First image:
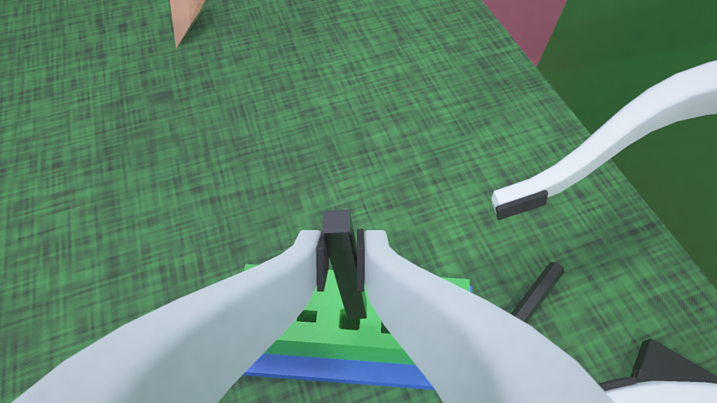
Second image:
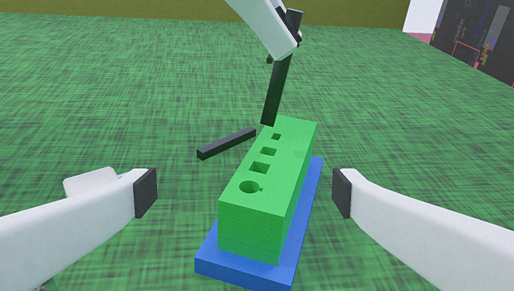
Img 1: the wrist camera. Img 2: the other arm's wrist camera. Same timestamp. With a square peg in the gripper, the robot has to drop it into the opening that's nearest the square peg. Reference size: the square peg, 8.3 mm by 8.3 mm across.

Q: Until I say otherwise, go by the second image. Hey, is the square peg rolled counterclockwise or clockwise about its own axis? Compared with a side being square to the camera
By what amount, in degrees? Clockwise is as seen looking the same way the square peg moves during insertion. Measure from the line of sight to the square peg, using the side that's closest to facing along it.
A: Can't tell exactly from this view: somewhere between 22 deg clockwise and 12 deg counterclockwise. I'd look again from closer, or from another side.
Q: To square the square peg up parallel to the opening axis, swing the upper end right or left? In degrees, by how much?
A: left, 8 deg
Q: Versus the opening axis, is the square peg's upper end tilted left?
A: no
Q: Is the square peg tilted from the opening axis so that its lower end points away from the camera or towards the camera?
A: towards
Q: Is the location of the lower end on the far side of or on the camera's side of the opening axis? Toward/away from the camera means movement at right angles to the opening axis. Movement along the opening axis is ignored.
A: camera's side
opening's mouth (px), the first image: [349, 319]
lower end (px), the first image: [356, 309]
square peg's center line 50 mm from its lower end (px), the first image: [342, 247]
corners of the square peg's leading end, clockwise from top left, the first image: [347, 300], [366, 299], [366, 318], [346, 319]
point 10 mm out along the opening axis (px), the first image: [349, 313]
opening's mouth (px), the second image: [268, 150]
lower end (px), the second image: [267, 122]
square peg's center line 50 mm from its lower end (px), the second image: [288, 39]
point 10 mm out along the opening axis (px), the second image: [269, 137]
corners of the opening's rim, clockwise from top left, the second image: [263, 145], [277, 148], [273, 156], [259, 152]
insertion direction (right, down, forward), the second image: [-0.07, 0.85, 0.52]
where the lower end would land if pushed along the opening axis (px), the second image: [264, 153]
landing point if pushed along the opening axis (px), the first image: [357, 322]
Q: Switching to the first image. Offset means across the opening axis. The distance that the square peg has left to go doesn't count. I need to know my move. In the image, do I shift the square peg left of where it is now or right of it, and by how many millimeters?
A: Left of it, 3.4 mm
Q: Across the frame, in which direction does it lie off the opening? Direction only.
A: right
